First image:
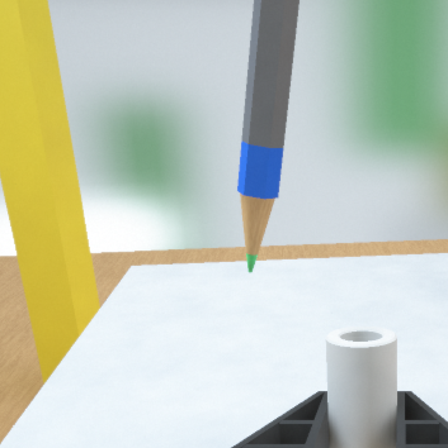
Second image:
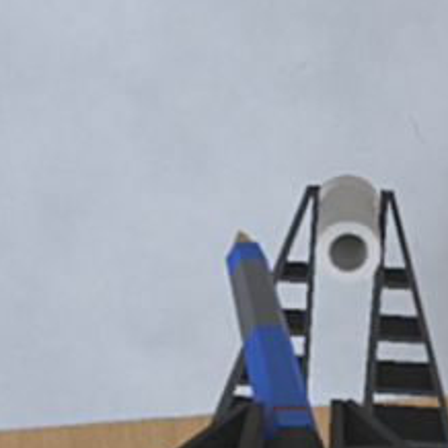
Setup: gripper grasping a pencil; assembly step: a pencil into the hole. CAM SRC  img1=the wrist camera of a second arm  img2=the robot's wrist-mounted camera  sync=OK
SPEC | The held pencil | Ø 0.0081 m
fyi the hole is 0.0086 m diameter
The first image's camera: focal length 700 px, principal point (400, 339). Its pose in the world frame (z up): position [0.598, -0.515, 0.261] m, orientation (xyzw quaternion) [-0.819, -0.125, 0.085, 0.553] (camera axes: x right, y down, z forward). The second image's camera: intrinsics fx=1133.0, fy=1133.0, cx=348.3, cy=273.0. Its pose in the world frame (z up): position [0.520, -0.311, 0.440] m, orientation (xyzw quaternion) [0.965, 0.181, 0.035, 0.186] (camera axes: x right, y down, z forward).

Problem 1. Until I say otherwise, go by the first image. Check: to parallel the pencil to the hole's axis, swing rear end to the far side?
Yes

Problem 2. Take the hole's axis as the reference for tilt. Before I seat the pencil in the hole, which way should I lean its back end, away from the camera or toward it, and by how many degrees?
Away from the camera, by 5 degrees.

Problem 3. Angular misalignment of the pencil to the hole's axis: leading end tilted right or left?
Left

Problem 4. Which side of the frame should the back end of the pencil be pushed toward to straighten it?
Left

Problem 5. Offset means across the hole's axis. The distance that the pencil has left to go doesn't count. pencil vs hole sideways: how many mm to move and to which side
22 mm, right

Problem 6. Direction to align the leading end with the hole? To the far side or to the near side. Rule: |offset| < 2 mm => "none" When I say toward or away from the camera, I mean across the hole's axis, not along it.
Near side

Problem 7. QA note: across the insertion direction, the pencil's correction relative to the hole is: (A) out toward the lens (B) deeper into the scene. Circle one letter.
A
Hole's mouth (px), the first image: (361, 335)
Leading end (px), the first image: (250, 272)
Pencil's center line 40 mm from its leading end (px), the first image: (270, 65)
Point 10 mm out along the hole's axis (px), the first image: (360, 286)
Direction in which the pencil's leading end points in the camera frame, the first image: [-0.17, 0.92, 0.35]
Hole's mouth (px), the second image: (348, 252)
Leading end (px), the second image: (239, 231)
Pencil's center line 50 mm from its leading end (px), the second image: (263, 329)
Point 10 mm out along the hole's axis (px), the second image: (348, 265)
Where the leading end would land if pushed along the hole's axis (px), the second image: (244, 218)
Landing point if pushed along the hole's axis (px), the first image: (253, 326)

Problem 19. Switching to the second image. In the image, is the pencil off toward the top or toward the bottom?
Top

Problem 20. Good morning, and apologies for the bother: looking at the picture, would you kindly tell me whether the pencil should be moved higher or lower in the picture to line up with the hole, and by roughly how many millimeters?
Lower, by 8 mm

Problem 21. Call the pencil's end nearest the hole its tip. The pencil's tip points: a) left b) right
a

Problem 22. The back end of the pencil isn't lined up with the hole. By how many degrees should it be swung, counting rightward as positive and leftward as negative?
-9°
